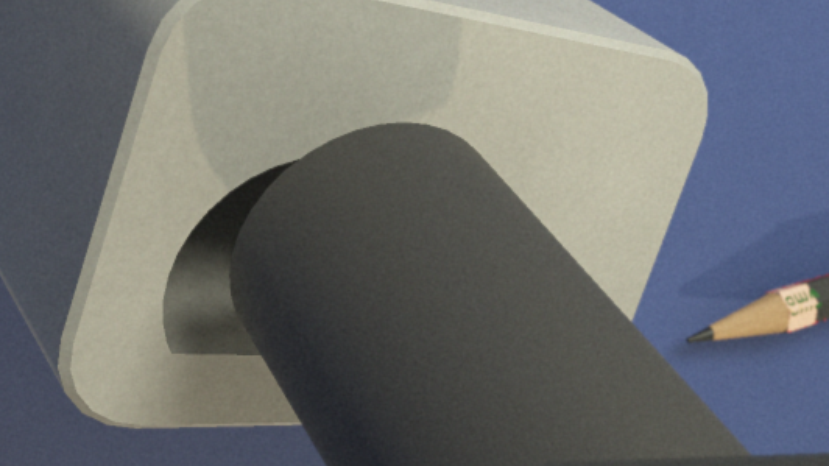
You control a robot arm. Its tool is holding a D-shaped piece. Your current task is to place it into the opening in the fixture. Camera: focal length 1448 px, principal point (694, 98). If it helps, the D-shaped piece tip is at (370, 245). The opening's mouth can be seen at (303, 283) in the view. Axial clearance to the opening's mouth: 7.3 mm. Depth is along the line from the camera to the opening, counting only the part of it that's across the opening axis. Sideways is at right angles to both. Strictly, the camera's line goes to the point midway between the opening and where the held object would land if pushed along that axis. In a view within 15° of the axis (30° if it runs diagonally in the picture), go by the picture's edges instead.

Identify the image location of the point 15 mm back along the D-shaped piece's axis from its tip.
(446, 349)
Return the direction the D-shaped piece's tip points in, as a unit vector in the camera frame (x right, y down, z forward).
[-0.56, -0.48, 0.68]
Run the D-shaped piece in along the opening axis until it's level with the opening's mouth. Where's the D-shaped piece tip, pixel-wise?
(334, 209)
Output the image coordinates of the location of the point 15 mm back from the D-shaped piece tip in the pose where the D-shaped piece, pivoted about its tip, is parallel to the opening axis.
(453, 330)
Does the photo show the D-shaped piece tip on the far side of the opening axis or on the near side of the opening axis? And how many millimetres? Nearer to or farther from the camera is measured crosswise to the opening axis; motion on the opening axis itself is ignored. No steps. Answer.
4 mm to the near side
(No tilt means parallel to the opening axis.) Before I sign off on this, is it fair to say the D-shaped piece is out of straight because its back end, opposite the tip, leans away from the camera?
Yes
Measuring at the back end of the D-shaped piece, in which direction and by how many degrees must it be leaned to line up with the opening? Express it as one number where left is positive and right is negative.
-5°
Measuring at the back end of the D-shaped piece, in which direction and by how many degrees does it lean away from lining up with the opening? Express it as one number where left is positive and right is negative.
+5°
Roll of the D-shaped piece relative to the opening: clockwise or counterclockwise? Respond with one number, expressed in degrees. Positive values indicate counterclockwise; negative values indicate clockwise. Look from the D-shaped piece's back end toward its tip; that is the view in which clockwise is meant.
+28
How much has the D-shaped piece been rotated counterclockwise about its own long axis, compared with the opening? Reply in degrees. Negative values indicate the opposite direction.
+28
